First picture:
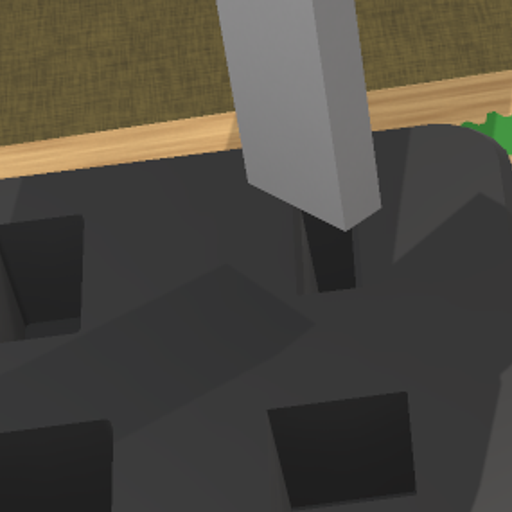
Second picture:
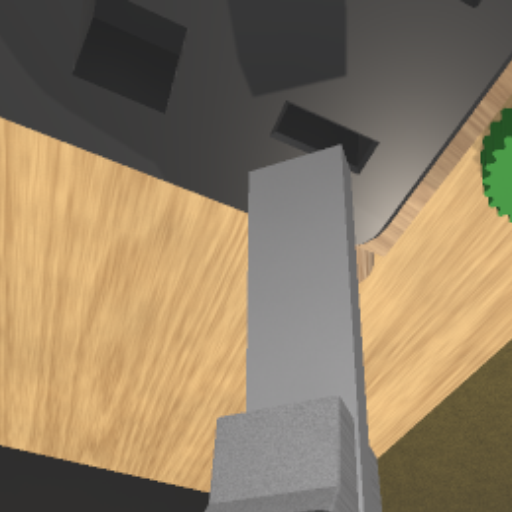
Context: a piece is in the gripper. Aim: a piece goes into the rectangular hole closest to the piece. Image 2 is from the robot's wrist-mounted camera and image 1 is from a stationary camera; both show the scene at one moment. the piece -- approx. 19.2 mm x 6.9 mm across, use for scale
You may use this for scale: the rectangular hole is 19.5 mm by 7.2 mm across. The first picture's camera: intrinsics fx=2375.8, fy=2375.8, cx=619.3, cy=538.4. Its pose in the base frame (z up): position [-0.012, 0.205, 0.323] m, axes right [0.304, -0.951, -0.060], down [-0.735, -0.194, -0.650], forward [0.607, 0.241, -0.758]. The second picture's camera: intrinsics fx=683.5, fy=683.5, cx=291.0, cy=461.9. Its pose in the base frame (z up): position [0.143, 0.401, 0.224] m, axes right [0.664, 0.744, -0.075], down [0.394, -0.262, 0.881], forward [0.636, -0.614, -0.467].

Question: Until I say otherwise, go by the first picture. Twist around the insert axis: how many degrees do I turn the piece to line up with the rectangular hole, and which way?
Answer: 43°, clockwise

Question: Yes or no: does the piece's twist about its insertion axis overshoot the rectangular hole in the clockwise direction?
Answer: No

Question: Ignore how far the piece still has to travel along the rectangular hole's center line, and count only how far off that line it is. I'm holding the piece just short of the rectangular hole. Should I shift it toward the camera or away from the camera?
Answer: I should shift it away from the camera.

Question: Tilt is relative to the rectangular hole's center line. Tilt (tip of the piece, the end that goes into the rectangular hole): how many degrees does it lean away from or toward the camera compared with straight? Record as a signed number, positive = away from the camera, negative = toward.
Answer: -6°

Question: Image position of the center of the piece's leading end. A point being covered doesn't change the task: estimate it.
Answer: (314, 198)

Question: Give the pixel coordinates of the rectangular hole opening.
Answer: (326, 240)

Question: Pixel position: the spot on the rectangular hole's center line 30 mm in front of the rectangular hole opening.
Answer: (291, 72)

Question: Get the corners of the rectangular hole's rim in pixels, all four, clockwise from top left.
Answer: (298, 198), (348, 192), (355, 283), (303, 289)

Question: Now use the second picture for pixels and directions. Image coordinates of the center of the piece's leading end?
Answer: (299, 169)

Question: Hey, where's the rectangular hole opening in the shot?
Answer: (324, 139)

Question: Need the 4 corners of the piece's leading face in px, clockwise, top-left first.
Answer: (252, 171), (339, 145), (347, 167), (263, 191)

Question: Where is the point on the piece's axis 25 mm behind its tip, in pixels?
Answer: (302, 269)

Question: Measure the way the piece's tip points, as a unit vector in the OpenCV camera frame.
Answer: [-0.02, -0.92, 0.40]

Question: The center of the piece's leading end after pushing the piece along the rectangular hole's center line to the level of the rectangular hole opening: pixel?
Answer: (303, 130)

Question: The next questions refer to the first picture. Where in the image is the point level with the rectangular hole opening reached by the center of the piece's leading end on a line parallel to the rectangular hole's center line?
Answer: (328, 262)

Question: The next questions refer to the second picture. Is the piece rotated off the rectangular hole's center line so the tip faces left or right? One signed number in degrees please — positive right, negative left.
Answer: -5
